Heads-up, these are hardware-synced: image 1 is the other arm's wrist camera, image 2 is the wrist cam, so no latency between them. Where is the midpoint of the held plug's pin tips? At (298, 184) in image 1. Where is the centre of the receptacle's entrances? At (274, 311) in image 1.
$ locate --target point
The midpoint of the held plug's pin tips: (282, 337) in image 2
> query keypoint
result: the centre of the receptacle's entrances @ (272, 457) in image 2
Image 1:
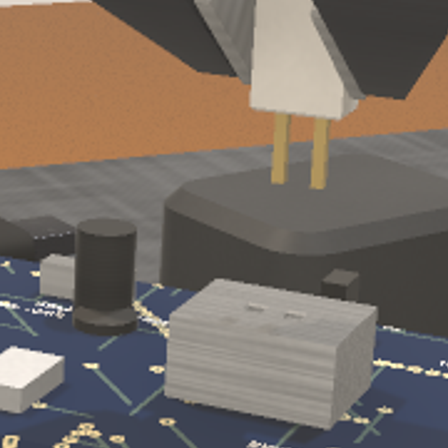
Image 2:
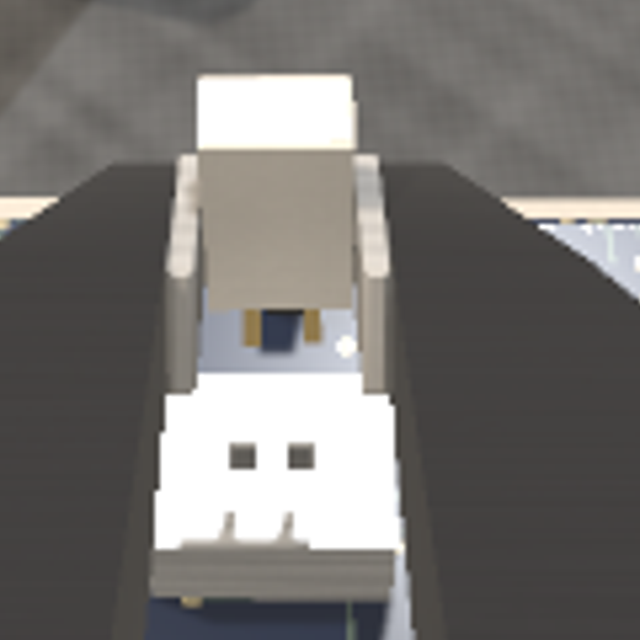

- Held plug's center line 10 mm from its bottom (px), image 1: (306, 69)
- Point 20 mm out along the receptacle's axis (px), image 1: (291, 84)
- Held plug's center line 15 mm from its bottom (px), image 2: (277, 192)
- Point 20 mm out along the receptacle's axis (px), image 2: (271, 287)
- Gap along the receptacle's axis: 11 mm
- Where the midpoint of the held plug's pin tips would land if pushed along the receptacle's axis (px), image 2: (282, 426)
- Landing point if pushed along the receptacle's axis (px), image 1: (289, 305)
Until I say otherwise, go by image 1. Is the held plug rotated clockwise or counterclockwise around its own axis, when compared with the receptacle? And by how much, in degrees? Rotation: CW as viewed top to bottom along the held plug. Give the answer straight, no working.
0 degrees
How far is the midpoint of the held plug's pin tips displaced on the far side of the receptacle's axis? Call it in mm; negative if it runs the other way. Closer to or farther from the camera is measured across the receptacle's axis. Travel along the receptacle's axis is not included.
+2
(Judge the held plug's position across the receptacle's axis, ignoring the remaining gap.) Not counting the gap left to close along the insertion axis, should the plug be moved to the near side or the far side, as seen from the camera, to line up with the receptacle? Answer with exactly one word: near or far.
near
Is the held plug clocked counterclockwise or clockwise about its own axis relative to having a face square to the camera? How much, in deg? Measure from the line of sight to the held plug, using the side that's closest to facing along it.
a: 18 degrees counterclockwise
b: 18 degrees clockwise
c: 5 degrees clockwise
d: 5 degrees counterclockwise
b
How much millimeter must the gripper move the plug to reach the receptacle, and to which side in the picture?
1 mm to the left
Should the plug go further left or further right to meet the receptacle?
left
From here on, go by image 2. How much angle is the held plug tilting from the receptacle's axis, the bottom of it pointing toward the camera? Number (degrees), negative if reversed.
+1
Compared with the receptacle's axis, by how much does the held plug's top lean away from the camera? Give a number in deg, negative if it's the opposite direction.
+1
